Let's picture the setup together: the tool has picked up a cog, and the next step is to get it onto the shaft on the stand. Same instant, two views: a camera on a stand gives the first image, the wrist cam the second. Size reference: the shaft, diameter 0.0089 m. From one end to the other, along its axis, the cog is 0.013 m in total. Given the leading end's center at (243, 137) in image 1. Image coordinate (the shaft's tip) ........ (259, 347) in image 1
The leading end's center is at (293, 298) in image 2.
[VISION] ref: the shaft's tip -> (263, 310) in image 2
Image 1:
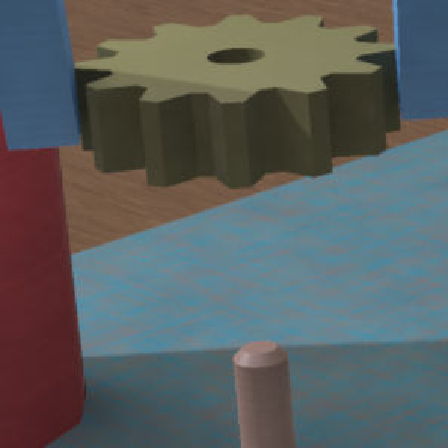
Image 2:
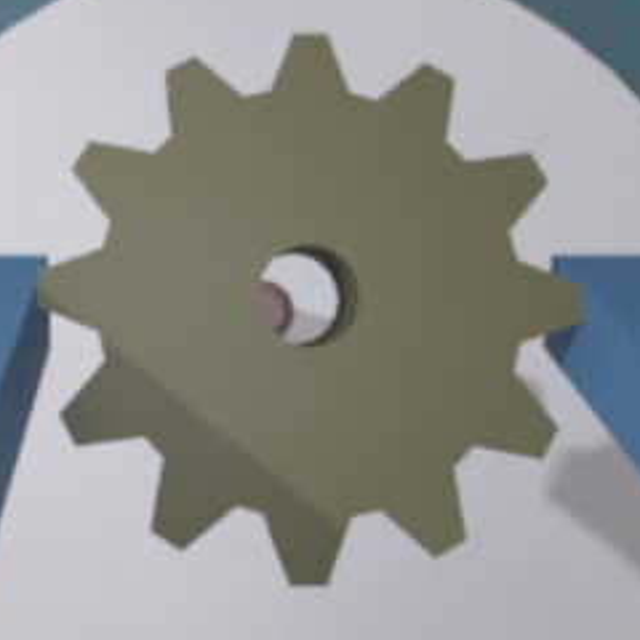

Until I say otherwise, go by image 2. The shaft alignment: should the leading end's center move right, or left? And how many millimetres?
Left, 0.3 mm

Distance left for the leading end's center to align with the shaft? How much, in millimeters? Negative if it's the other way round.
0.3

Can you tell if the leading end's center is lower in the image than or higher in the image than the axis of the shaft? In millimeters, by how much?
Higher, 0.6 mm

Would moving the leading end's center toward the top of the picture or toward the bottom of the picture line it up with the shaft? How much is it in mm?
Down, 0.6 mm
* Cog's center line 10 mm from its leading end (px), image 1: (237, 77)
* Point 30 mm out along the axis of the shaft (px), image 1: (244, 174)
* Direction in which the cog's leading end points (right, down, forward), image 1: [0.03, 0.93, 0.35]
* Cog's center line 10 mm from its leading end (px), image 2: (304, 296)
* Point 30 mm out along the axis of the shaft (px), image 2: (284, 305)
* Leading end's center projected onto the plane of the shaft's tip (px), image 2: (266, 306)
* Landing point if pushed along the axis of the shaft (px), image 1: (261, 345)

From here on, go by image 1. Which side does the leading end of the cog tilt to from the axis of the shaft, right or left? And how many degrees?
0°
